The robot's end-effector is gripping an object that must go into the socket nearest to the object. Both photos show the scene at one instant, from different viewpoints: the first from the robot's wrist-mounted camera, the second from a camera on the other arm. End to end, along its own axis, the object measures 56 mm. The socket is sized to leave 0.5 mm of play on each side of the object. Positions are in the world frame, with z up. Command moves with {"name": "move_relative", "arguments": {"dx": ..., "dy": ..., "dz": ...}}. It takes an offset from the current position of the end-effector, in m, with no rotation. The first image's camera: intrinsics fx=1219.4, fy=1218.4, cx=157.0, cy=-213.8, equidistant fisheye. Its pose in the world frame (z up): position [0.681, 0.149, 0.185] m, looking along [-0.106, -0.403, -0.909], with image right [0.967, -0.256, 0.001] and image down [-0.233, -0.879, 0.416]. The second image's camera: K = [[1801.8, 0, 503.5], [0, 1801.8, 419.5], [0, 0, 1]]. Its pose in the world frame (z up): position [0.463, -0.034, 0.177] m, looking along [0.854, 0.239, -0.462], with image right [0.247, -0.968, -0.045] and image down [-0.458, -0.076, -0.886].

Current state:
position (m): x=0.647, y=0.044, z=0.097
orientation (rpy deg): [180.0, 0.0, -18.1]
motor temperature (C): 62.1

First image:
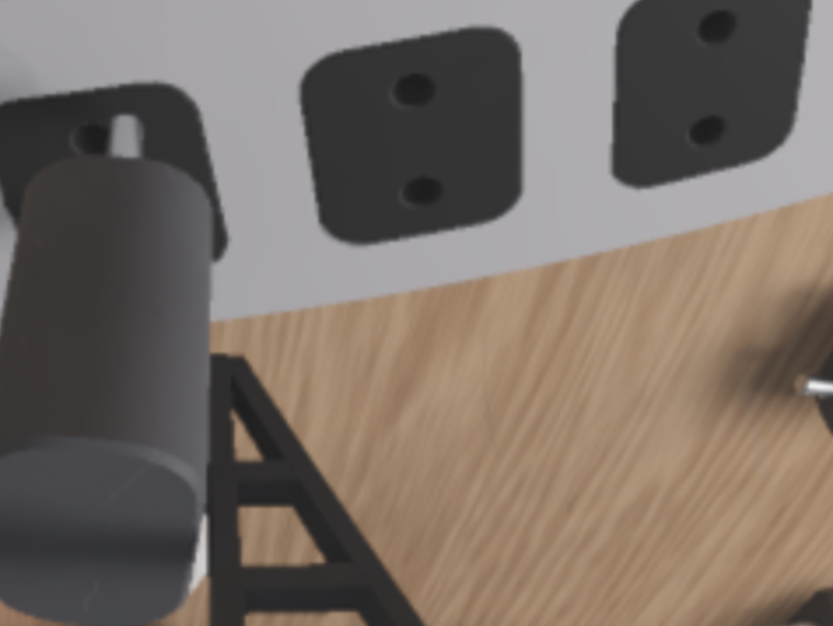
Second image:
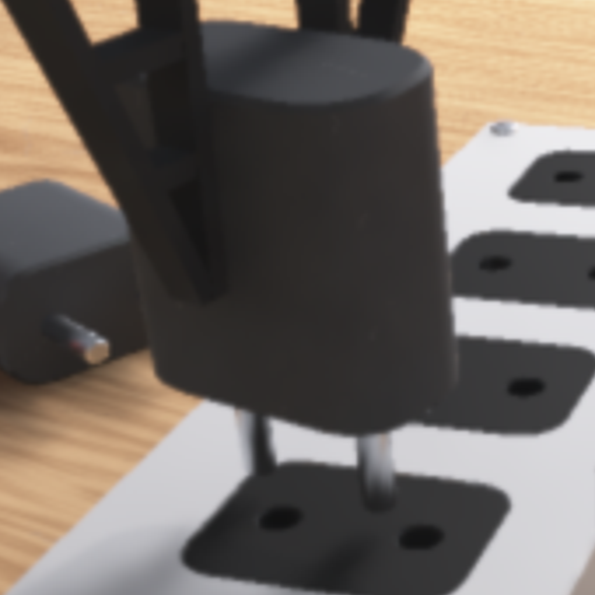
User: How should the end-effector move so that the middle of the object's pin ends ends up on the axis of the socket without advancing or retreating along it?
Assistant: {"name": "move_relative", "arguments": {"dx": -0.004, "dy": -0.005, "dz": 0.000}}
